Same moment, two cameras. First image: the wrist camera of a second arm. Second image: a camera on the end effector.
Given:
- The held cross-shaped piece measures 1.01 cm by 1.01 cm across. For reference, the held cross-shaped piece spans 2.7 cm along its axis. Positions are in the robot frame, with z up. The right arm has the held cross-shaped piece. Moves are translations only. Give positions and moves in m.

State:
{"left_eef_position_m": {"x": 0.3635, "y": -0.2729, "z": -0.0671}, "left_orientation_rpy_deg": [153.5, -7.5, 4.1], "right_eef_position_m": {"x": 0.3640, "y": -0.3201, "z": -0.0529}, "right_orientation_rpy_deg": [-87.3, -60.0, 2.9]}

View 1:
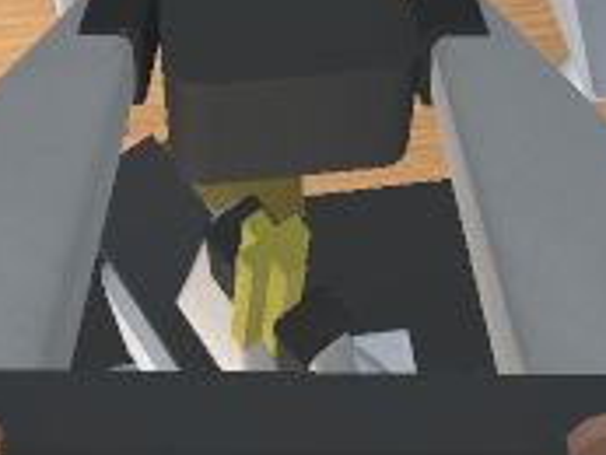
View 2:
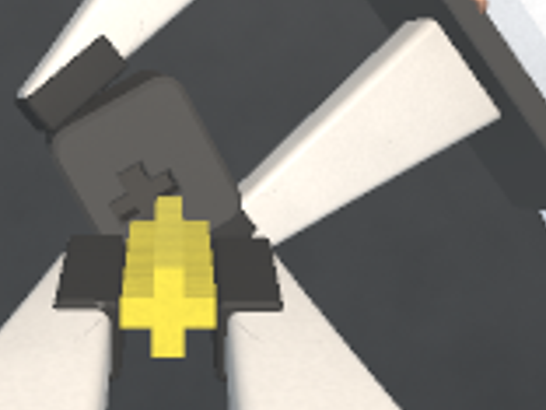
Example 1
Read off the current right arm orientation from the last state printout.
[-87.3, -60.0, 2.9]
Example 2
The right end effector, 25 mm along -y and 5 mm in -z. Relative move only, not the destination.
{"x": 0.0000, "y": -0.0250, "z": -0.0050}
